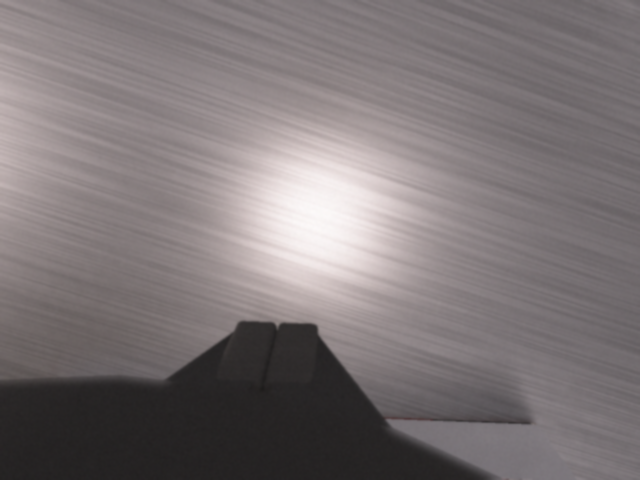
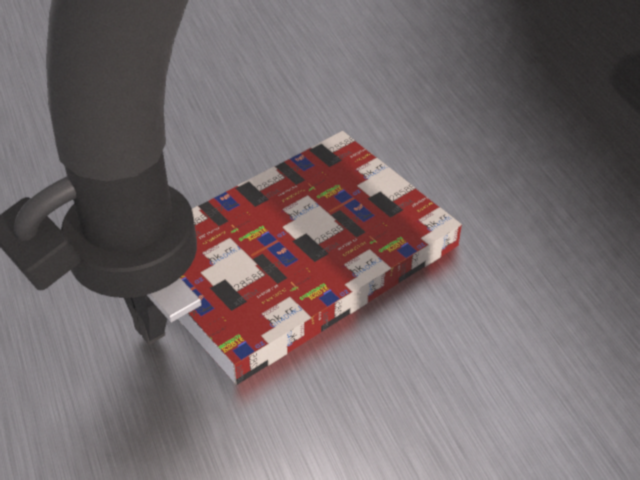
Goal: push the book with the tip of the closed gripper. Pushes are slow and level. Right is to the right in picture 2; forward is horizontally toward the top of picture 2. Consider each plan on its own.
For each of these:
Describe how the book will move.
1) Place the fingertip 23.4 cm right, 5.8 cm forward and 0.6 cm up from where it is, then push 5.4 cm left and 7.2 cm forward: It slides, and turns counterclockwise by about 25° (seen from above).
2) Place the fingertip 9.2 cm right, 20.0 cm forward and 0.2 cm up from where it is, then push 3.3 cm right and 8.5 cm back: It slides, and turns clockwise by about 20° (seen from above).
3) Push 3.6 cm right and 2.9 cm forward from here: It slides along with almost no turn.
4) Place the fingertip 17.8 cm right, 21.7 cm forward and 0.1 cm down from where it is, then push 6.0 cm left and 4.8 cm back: It slides, and turns counterclockwise by about 10° (seen from above).
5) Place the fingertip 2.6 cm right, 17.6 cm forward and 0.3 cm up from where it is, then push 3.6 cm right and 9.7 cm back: It slides, and turns counterclockwise by about 20° (seen from above).
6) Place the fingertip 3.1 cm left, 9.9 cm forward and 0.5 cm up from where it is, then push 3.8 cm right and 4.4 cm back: It slides, and turns counterclockwise by about 15° (seen from above).
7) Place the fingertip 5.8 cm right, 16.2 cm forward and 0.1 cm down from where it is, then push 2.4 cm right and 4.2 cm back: It slides along with almost no turn.
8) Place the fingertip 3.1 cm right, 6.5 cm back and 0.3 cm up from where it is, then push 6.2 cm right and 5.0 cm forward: It slides, and turns counterclockwise by about 10° (seen from above).
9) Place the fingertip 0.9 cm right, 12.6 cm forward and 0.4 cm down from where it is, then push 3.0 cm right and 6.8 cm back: It slides, and turns counterclockwise by about 25° (seen from above).
